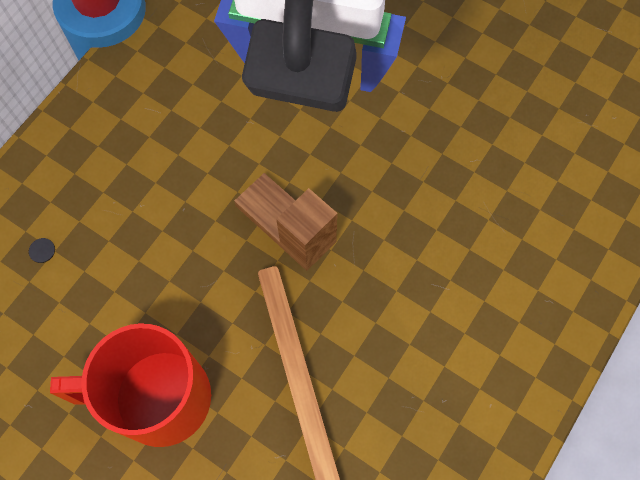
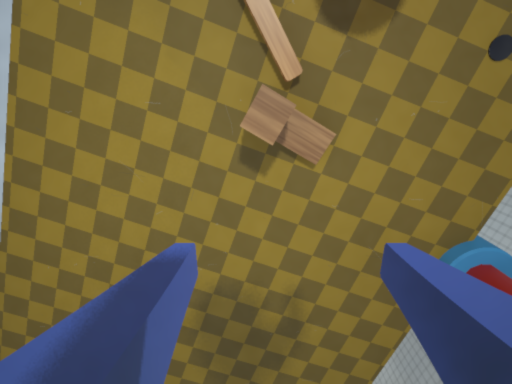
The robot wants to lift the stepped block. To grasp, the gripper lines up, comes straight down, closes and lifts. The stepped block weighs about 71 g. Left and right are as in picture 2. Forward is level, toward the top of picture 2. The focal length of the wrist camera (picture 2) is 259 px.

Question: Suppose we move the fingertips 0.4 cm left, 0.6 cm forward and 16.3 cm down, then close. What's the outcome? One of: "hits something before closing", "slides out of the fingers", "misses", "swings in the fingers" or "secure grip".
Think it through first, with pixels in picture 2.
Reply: Open fingertips: [231, 160] and [304, 159]
Their height above the table: 4.9 cm
Way in: clear.
Between the pads: nothing. They close 0.9 cm to the side of it.
Answer: misses

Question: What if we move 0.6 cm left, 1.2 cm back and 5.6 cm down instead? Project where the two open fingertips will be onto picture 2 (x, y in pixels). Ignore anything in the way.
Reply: [209, 224] and [326, 224]

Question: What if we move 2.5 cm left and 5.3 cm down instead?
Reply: [176, 207] and [297, 206]

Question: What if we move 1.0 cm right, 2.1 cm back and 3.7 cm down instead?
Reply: [234, 254] and [365, 254]

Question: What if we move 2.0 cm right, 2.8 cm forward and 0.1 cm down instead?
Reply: [247, 188] and [450, 187]

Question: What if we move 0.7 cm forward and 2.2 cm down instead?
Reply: [207, 217] and [363, 217]

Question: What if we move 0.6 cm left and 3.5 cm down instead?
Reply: [200, 220] and [338, 220]

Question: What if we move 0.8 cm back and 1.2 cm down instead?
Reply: [204, 259] and [367, 260]
